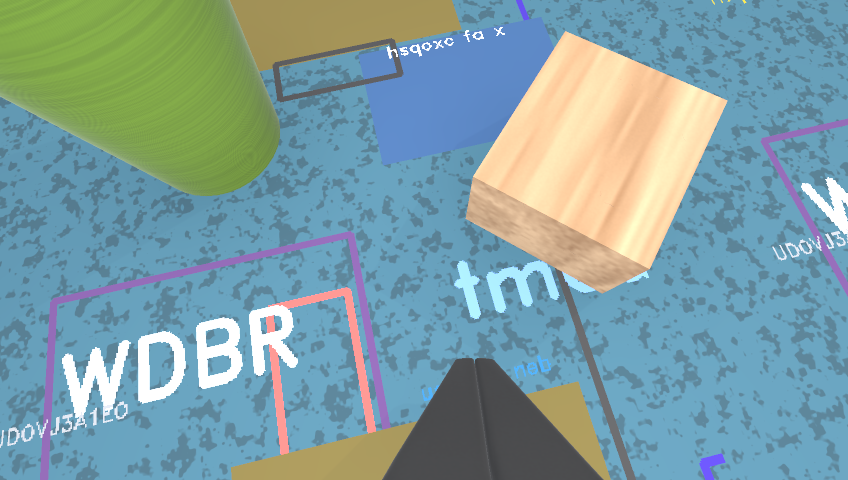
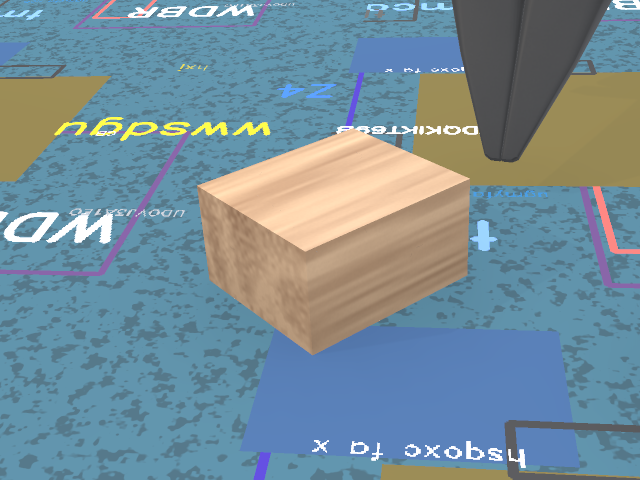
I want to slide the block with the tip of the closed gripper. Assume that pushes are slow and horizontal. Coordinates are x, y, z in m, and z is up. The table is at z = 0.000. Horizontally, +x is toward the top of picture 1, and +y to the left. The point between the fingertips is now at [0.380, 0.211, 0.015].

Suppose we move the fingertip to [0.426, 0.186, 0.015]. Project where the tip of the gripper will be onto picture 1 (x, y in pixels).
[552, 206]

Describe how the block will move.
It slides along with almost no turn.

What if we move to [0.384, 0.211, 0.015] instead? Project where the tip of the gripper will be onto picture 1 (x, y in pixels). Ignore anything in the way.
[473, 351]
